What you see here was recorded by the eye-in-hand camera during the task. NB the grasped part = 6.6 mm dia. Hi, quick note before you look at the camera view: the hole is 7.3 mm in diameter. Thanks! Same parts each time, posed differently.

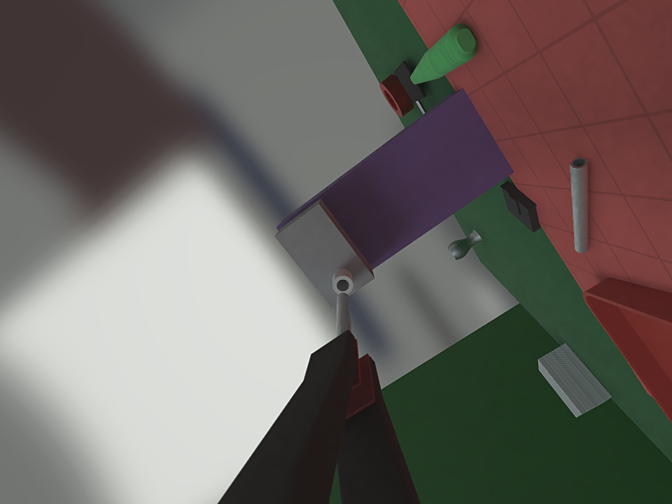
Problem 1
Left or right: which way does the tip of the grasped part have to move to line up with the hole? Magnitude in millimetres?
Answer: 0 mm

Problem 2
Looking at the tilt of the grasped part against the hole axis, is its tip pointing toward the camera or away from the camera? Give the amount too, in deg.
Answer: 0 degrees

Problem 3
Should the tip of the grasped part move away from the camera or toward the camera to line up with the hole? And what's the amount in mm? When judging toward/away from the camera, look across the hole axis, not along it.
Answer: 0 mm
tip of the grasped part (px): (343, 298)
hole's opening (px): (342, 285)
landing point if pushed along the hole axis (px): (342, 285)

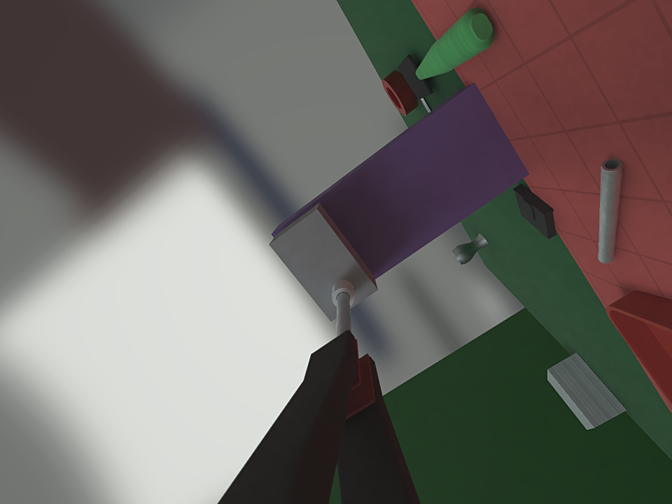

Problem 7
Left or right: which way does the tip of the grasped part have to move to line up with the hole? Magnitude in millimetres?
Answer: 0 mm

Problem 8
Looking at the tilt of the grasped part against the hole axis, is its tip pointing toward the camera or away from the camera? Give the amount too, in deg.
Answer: 0 degrees

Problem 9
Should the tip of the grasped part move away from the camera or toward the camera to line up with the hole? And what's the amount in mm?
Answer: 0 mm
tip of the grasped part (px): (343, 298)
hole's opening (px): (343, 298)
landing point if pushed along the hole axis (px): (343, 298)

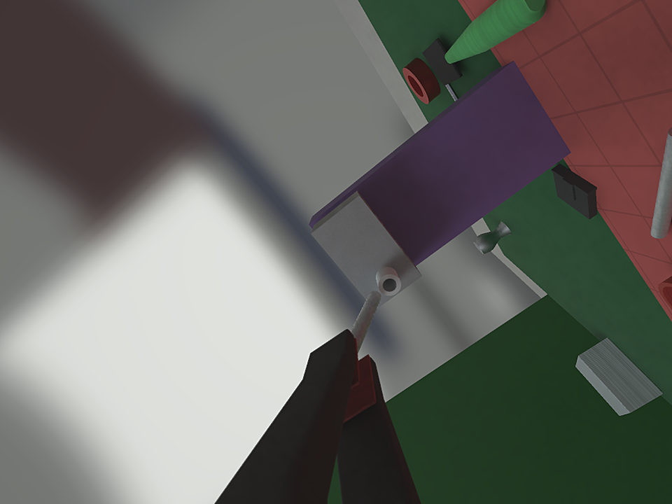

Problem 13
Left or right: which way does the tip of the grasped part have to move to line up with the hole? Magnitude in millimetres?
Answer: 9 mm right

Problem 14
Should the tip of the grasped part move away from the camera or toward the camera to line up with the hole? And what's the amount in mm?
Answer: 3 mm toward
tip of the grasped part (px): (375, 296)
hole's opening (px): (389, 285)
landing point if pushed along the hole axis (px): (374, 295)

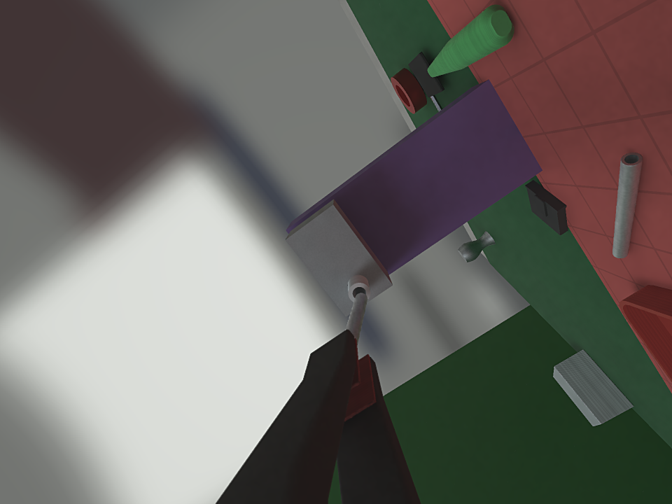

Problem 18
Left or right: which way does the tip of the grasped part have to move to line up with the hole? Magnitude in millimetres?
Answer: 1 mm left

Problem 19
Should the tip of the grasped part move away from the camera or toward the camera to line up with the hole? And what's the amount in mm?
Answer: 2 mm toward
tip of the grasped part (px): (361, 298)
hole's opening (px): (359, 293)
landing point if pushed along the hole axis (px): (361, 296)

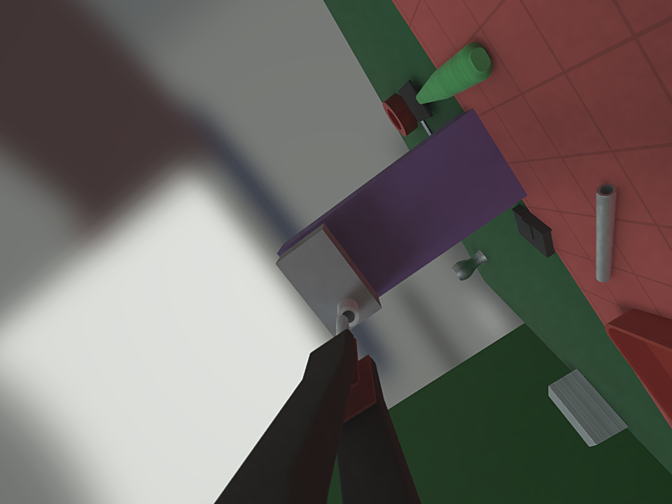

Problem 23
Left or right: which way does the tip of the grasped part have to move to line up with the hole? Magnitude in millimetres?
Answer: 3 mm right

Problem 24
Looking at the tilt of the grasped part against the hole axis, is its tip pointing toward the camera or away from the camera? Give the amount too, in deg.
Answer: 9 degrees away

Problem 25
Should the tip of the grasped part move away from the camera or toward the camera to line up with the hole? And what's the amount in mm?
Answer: 1 mm toward
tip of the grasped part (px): (341, 320)
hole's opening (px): (348, 316)
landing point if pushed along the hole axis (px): (341, 318)

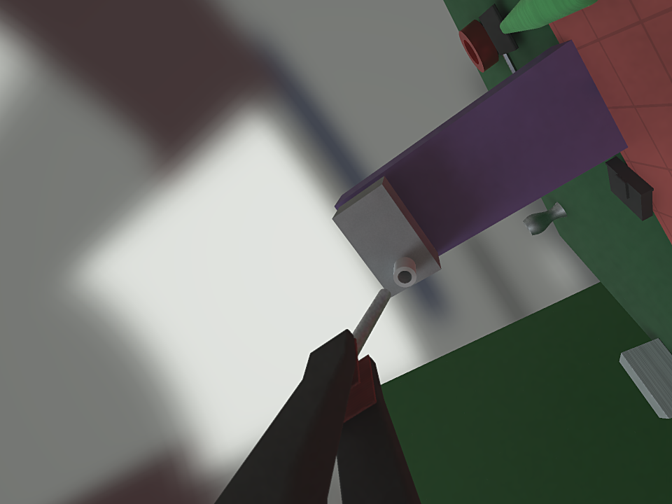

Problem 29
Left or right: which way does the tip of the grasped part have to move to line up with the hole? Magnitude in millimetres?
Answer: 10 mm right

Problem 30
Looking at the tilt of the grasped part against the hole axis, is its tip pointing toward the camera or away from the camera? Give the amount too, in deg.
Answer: 2 degrees away

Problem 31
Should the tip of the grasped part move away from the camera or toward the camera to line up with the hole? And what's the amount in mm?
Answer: 7 mm toward
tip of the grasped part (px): (384, 294)
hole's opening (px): (404, 277)
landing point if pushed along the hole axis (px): (385, 287)

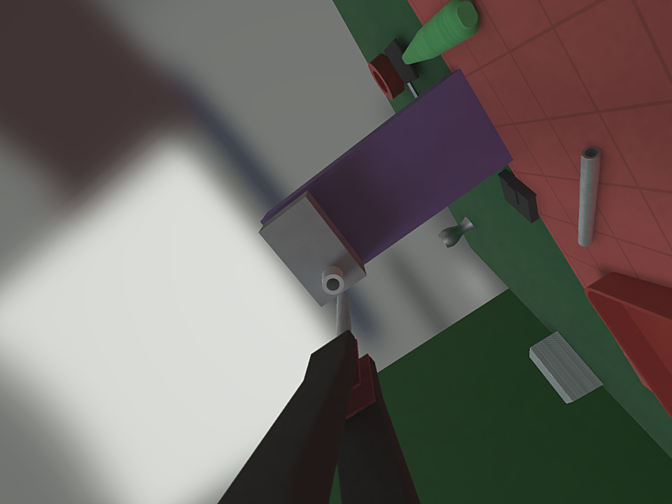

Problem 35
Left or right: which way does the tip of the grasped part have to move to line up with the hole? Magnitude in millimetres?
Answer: 5 mm left

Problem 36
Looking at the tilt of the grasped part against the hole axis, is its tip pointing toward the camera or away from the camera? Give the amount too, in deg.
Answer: 3 degrees away

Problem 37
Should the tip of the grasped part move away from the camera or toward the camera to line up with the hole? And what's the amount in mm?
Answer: 6 mm toward
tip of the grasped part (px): (343, 298)
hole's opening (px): (333, 284)
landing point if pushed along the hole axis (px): (342, 293)

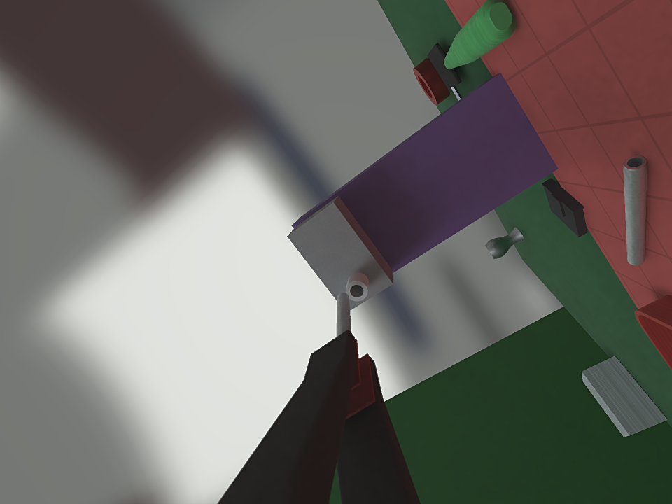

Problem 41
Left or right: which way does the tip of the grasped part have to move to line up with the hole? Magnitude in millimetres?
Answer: 6 mm right

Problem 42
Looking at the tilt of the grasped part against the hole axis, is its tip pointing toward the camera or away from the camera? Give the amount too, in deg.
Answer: 3 degrees away

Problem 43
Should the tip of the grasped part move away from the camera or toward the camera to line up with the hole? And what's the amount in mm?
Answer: 4 mm toward
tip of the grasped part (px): (343, 298)
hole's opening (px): (356, 291)
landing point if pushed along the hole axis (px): (344, 294)
